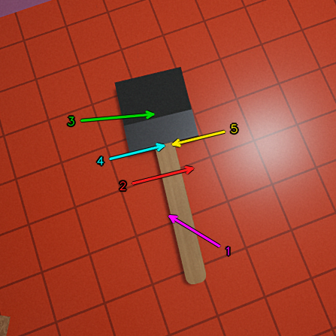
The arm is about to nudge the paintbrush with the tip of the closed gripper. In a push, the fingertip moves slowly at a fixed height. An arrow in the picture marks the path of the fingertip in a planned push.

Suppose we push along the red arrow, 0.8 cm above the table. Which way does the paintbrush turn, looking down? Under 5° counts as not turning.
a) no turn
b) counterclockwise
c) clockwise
b
